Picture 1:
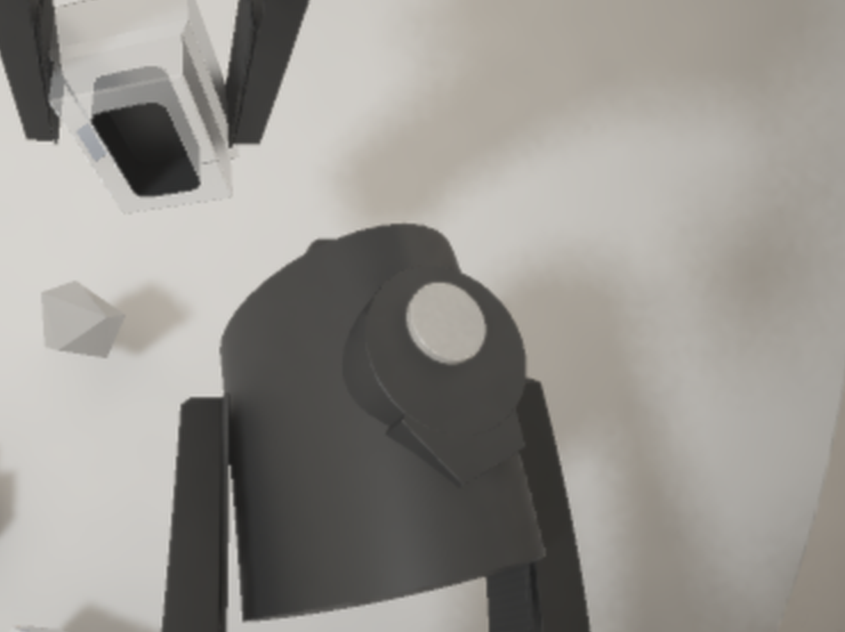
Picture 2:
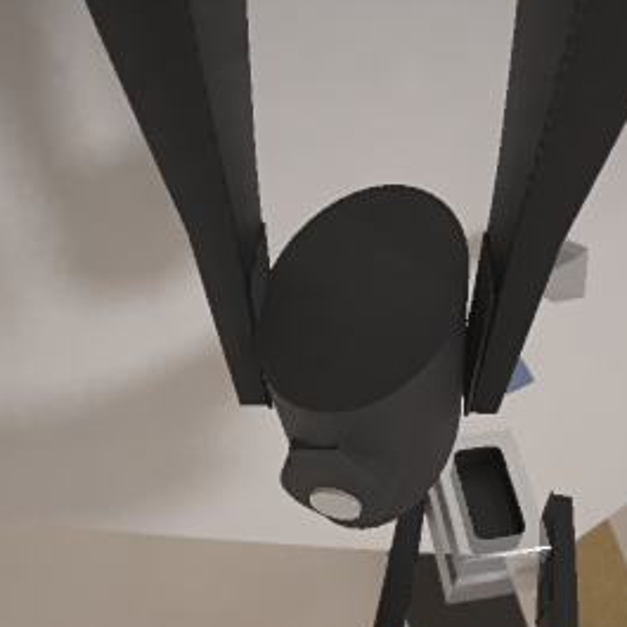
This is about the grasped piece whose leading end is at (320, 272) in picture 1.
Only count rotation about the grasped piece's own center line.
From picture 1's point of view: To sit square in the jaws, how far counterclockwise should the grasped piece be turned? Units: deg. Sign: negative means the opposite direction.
+14
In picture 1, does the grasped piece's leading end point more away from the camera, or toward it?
away
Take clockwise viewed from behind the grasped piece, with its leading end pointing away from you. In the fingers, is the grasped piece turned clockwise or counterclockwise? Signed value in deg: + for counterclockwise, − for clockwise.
-14
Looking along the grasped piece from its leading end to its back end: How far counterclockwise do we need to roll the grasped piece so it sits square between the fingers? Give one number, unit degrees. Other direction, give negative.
-14
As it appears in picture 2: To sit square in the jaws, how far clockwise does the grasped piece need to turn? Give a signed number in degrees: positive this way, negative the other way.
-14
